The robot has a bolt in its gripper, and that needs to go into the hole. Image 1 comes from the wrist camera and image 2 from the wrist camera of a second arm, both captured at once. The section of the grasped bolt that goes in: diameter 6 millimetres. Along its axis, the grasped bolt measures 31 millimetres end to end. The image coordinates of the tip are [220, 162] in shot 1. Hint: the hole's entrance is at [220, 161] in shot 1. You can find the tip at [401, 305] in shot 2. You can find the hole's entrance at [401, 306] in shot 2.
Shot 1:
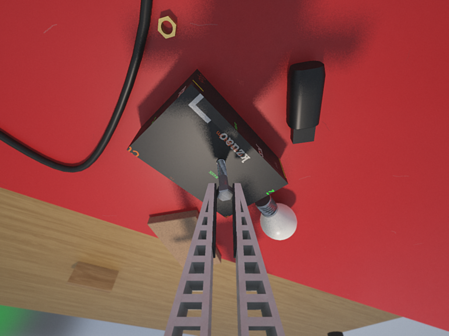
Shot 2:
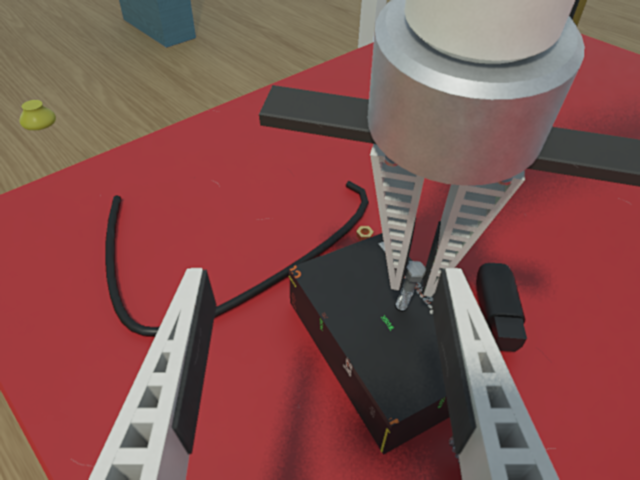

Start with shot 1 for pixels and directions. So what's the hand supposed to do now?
Swing the bolt's rear end 5 deg left, pivoting on its tip. Then slide it straight in.
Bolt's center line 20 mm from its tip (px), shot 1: [223, 182]
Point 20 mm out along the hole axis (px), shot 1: [220, 181]
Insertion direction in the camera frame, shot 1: [0.00, -0.64, 0.77]
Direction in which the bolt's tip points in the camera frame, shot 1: [-0.09, -0.66, 0.75]
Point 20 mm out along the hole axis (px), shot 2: [407, 281]
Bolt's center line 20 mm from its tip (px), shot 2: [410, 282]
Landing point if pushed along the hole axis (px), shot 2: [401, 306]
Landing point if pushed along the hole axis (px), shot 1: [220, 161]
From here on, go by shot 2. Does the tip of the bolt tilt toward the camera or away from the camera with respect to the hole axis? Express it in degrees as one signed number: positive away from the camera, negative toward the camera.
+2
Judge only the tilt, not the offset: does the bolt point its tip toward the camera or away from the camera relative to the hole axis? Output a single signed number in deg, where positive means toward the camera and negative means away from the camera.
-2
